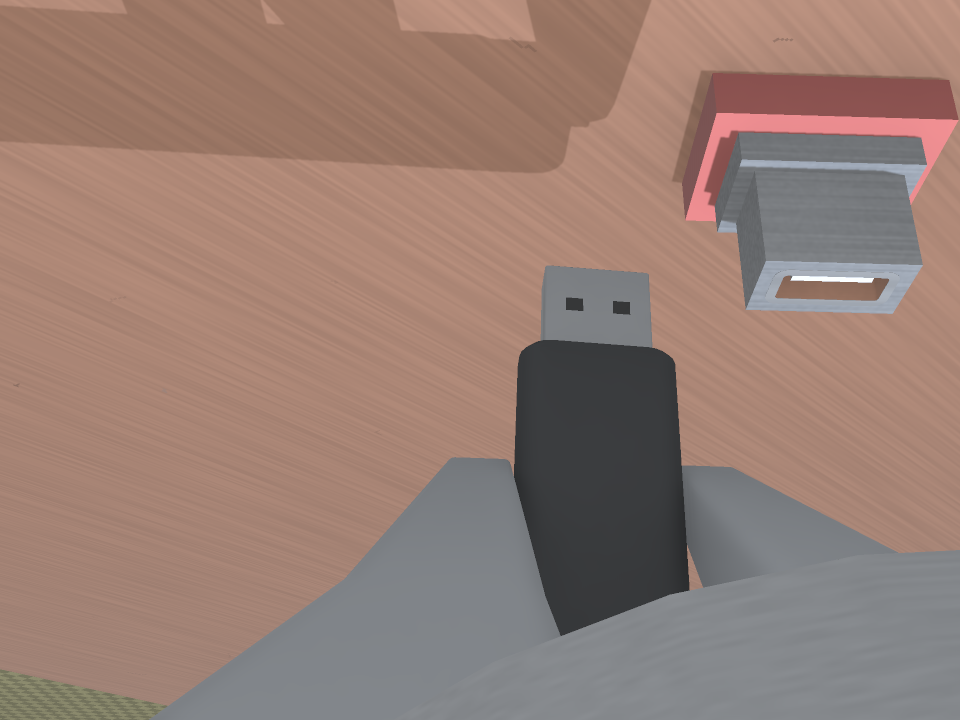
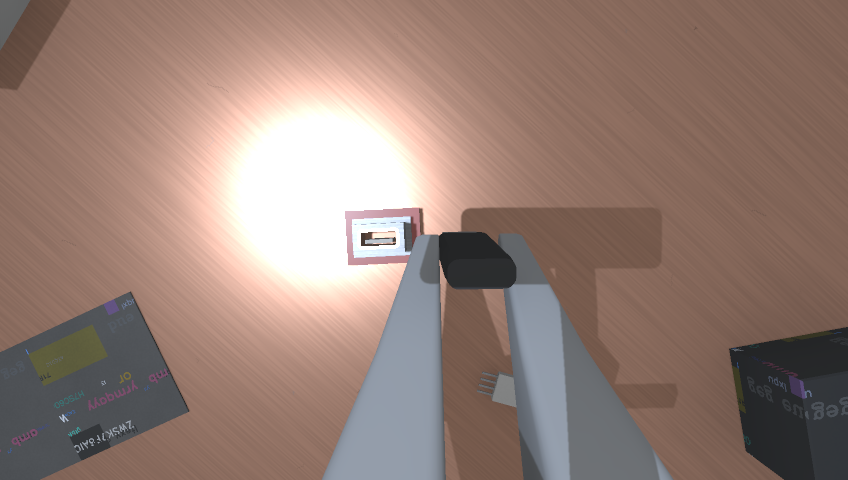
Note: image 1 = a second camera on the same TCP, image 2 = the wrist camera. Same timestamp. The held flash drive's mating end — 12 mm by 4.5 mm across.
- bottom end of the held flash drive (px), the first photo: (594, 280)
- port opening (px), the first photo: (831, 288)
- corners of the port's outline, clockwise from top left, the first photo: (784, 275), (890, 278), (877, 300), (774, 298)
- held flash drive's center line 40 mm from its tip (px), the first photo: (599, 596)
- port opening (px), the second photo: (378, 238)
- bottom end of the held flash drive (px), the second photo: (459, 238)
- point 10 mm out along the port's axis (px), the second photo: (374, 240)
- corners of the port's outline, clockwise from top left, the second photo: (360, 232), (395, 230), (396, 244), (361, 246)
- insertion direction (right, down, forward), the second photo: [0.01, -0.05, 1.00]
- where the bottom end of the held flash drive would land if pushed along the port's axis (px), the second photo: (459, 237)
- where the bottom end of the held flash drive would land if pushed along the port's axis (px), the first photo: (594, 276)

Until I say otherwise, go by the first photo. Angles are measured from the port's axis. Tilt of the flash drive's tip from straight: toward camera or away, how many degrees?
Away, 7°

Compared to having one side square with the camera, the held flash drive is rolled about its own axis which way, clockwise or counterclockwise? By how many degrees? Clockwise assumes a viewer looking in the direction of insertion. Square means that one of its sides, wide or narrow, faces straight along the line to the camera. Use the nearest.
clockwise, 9°

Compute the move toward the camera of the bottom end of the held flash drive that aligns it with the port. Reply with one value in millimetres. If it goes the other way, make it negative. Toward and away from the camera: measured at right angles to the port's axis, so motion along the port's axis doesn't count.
-8.0

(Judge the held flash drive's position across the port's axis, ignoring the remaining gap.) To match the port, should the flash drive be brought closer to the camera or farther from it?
Farther

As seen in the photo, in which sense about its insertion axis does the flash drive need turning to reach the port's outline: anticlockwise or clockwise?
anticlockwise

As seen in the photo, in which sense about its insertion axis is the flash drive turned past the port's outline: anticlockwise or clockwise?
clockwise

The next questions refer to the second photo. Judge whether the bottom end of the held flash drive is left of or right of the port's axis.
right

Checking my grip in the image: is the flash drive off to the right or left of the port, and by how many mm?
Right, 28.2 mm
